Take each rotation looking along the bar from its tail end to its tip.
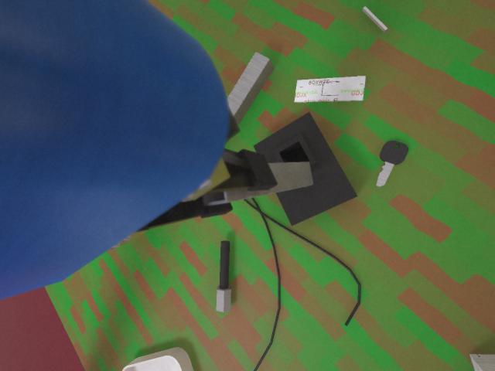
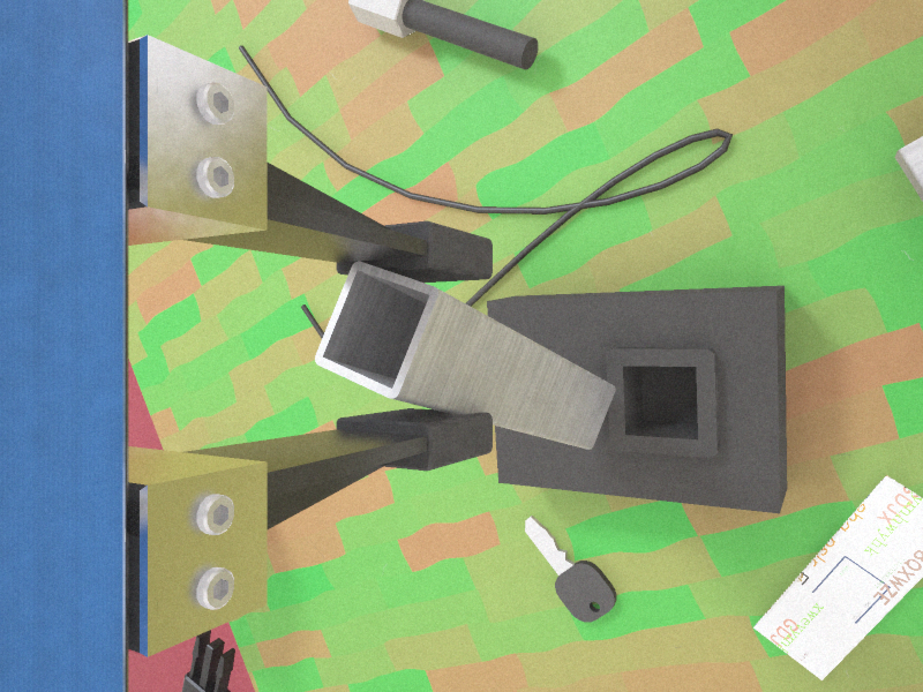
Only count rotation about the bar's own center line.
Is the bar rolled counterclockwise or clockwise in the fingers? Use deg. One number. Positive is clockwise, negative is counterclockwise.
18
